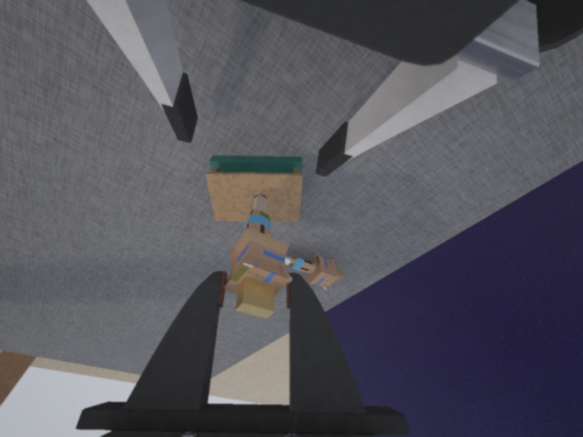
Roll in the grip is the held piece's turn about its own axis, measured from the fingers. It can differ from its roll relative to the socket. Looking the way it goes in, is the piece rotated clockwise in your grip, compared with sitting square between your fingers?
Yes

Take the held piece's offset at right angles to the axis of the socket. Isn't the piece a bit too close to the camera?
Yes

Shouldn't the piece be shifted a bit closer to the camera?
No

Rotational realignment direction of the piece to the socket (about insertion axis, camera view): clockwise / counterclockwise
counterclockwise

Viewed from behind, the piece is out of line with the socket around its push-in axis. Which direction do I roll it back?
Counterclockwise

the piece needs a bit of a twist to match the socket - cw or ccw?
ccw
